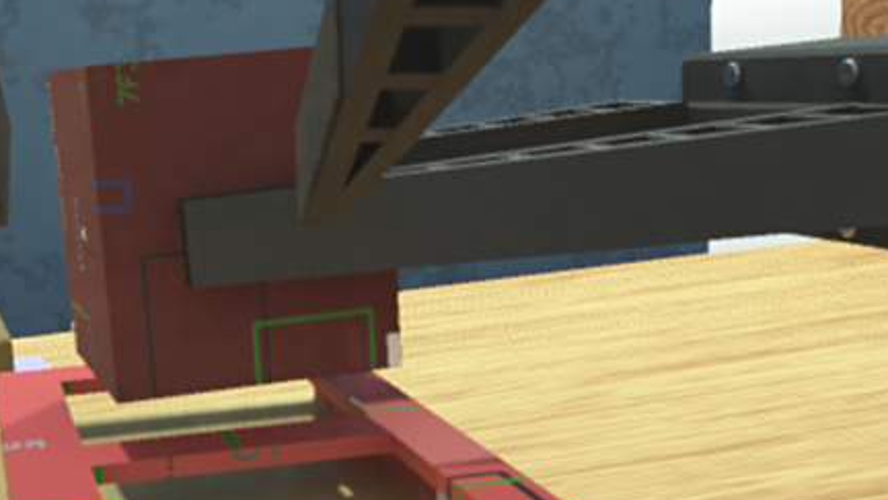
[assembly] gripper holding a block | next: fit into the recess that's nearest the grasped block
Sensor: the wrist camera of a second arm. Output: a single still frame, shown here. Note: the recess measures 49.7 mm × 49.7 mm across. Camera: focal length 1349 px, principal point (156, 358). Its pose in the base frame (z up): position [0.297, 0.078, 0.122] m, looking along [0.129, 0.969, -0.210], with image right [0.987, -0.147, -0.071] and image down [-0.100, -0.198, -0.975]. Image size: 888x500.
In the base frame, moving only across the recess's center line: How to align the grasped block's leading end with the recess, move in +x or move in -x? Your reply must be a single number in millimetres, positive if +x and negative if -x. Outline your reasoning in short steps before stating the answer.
Move right ≈ -5.0 mm, along [0.98, -0.17, 0.00]
Move away from the camera ≈ 7.1 mm, along [0.17, 0.98, 0.00]
x: -5.0 × 0.98 + 7.1 × 0.17 = -3.7 mm
=> -3.7
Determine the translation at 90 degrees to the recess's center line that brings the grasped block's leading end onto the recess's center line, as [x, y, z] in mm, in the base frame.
[-3.7, 7.9, 0.0]
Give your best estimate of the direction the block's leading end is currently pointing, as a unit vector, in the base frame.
[0.01, -0.01, -1.00]
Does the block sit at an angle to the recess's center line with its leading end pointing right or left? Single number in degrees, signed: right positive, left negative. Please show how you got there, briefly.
Leading end at (225, 358)
50 mm back along its center line: (203, 78)
If it were straight, that would be at (208, 77)
The difference has a component of 4.7 px left
At about 5.75 px/mm, that's 4.7 / 5.75 = 0.8 mm
Its top leans asin(0.8 / 50) = 1° that way, so its leading end points right
=> 1
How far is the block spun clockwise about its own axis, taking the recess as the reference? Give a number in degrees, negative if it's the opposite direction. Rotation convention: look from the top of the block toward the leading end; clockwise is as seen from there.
-3
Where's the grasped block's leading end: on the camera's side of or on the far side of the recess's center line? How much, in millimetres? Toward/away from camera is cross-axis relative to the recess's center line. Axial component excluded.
camera's side, 7.1 mm
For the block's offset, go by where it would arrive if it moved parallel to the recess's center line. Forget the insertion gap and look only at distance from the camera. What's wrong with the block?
Too close to the camera.
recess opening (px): (201, 396)
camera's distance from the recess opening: 25.4 cm
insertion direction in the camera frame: [0.07, 0.98, 0.21]
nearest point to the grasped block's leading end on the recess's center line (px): (198, 352)
